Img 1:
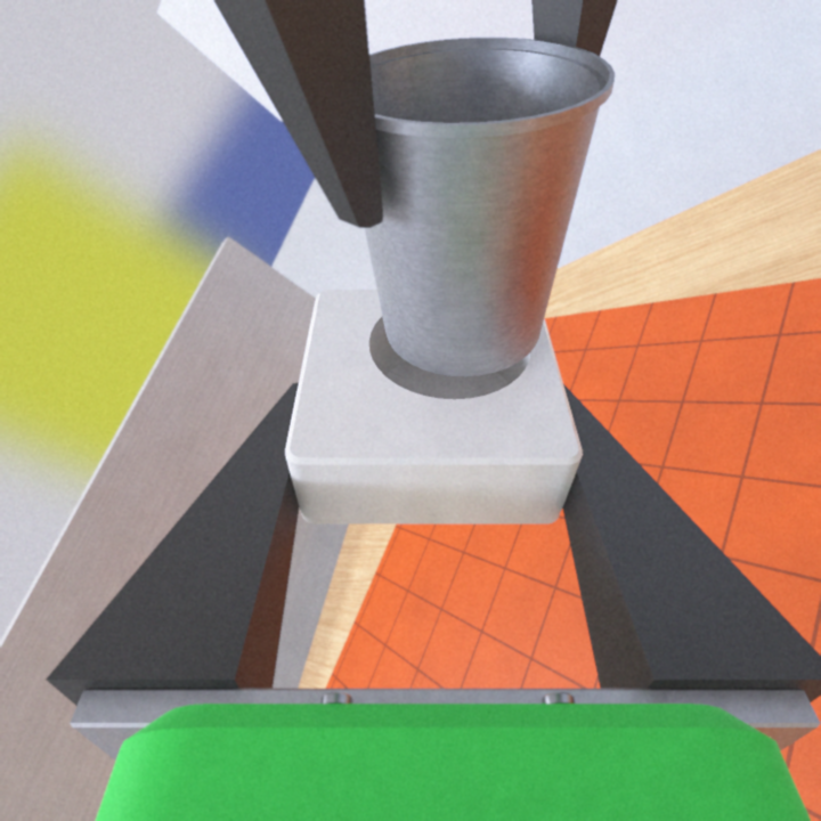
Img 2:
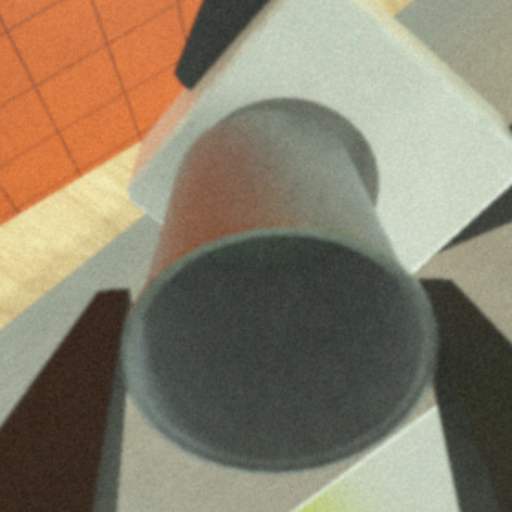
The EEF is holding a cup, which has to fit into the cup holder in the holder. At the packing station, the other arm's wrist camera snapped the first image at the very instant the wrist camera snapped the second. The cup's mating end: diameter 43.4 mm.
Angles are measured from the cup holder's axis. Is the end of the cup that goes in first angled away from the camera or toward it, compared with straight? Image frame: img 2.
toward
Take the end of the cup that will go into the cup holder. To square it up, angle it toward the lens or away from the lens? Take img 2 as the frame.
Away from the lens
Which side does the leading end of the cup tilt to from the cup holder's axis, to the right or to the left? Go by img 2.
left
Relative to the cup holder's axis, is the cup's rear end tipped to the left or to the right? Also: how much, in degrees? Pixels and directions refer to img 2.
2.3 deg right
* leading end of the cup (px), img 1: (462, 323)
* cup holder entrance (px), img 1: (449, 341)
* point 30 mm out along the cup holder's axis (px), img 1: (456, 246)
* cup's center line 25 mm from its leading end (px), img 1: (464, 243)
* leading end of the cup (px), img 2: (265, 197)
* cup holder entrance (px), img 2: (283, 189)
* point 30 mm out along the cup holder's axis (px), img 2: (285, 252)
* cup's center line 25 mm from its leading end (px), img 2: (270, 252)
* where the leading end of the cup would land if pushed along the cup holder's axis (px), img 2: (265, 188)
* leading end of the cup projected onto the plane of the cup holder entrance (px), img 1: (461, 335)
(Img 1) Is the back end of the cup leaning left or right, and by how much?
Left, 3.1°
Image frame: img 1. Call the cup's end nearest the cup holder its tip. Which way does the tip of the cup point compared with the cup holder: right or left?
Right
